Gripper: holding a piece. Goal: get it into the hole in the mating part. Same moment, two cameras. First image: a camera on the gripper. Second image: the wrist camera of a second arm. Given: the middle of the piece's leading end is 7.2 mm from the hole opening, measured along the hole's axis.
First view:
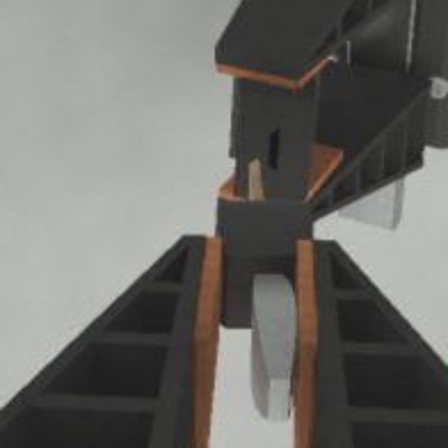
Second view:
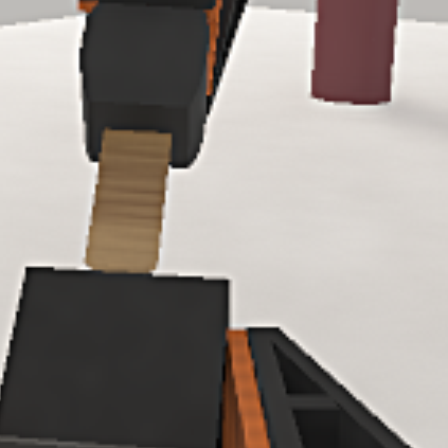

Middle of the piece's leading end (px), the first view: [253, 178]
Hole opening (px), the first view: [273, 149]
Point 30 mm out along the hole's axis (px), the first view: [272, 241]
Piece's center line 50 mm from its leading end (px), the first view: [277, 384]
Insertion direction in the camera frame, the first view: [0.03, -0.39, 0.92]
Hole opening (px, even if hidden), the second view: [130, 311]
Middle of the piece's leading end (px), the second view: [120, 270]
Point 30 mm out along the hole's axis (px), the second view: [163, 86]
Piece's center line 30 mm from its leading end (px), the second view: [150, 46]
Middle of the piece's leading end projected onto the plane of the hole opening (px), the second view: [111, 330]
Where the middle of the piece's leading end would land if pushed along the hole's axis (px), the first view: [254, 159]
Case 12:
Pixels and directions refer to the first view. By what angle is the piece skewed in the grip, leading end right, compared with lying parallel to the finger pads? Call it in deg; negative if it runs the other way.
-4
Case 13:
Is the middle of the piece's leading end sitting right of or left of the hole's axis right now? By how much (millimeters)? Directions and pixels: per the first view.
Left, 3.0 mm
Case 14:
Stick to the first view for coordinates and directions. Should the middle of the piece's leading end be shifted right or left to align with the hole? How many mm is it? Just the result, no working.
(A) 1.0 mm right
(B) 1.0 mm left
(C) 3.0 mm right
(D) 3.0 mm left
C
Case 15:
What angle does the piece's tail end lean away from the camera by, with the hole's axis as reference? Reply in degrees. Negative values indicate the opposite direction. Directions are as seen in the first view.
1
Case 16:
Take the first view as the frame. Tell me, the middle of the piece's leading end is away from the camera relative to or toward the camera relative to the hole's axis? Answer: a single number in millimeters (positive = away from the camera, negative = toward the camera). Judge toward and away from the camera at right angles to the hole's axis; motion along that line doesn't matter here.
1.8
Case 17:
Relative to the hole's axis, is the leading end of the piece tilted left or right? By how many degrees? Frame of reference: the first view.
Left, 4°
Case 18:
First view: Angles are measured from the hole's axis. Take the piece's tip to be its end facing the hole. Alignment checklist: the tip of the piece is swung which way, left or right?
left
